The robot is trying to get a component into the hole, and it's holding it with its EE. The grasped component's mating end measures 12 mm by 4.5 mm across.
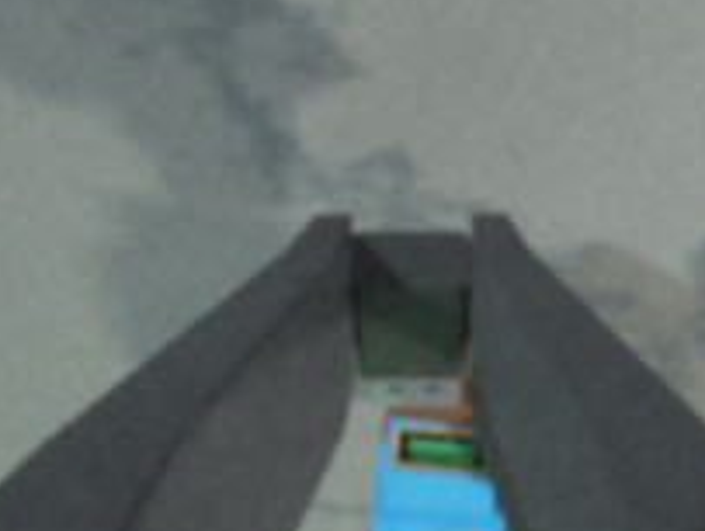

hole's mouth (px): (441, 450)
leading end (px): (415, 392)
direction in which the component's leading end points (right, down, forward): [0.00, 0.55, 0.83]
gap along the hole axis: 3.5 mm
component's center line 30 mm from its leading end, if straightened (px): (412, 281)
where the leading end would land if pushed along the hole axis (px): (415, 403)
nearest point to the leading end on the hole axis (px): (442, 439)
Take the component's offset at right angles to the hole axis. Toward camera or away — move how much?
7.4 mm toward the camera.
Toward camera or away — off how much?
7.4 mm away from the camera.
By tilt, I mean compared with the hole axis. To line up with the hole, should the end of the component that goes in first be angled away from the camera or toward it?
toward
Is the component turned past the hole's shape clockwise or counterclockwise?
counterclockwise
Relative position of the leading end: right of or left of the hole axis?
left
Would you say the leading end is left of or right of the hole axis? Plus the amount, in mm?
left, 3.8 mm
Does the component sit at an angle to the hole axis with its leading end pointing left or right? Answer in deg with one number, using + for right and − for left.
0.4
